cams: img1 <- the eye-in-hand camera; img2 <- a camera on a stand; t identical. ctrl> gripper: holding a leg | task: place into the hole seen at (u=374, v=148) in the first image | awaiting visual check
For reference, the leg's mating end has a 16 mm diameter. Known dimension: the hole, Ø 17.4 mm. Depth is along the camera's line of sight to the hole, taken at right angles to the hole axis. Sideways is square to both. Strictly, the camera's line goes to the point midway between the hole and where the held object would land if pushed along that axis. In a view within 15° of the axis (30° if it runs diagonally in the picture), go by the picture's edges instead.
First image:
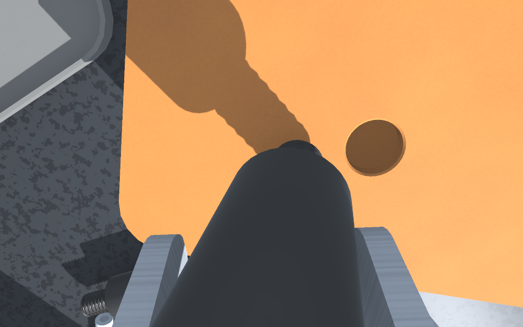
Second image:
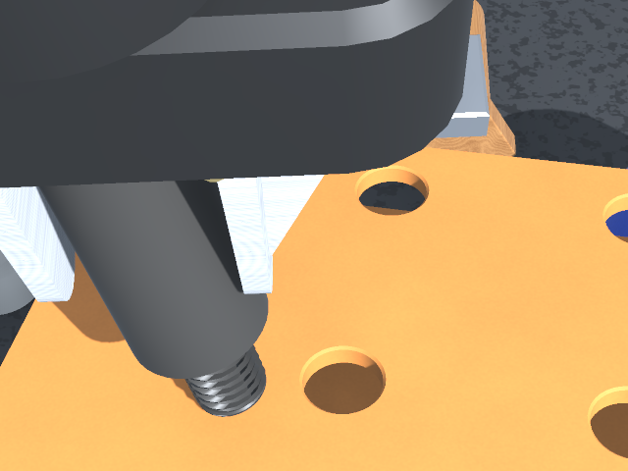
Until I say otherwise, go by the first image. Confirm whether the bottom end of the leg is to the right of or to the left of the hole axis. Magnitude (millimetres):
22 mm left
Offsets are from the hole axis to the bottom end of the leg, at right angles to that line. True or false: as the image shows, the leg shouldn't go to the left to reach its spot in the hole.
True
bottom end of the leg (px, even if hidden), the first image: (297, 163)
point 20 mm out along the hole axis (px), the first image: (400, 175)
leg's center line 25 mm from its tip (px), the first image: (288, 207)
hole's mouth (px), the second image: (342, 379)
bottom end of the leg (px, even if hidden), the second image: (231, 387)
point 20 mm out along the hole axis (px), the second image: (339, 317)
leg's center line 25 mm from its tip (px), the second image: (196, 314)
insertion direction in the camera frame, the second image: [0.04, 0.71, 0.70]
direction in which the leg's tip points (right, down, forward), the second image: [0.23, 0.67, 0.71]
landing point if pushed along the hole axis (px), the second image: (232, 394)
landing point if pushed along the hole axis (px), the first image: (296, 160)
